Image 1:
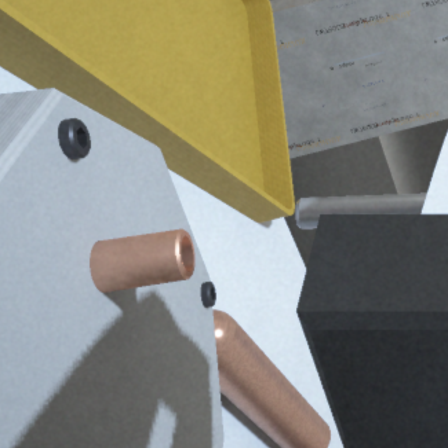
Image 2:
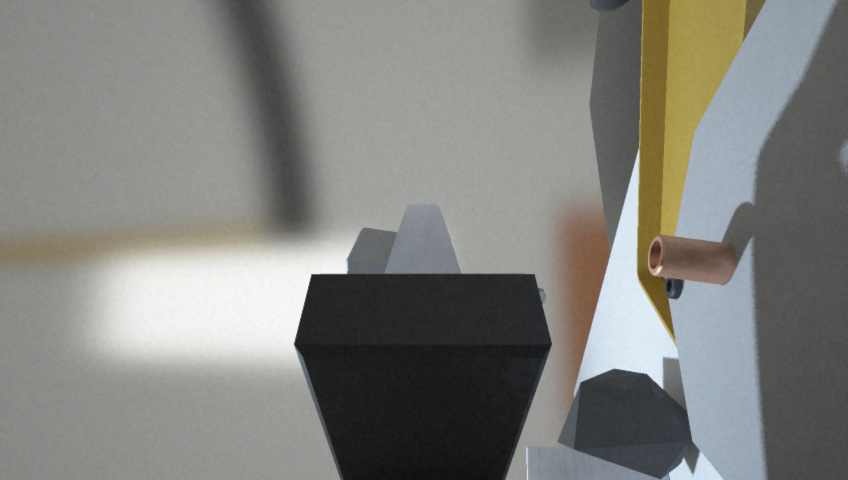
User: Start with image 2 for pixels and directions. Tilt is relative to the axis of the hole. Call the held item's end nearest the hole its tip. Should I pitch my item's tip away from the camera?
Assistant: No.
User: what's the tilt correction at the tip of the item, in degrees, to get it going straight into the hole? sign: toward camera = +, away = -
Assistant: +6°
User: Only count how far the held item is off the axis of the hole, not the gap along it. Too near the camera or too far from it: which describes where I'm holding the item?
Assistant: Too far from it.
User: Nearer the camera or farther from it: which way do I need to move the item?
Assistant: Nearer the camera.
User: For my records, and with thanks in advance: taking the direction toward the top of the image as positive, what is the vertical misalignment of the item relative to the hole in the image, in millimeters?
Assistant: -13 mm
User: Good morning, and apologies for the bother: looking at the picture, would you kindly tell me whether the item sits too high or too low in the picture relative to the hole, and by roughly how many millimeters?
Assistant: Too low, by 13 mm
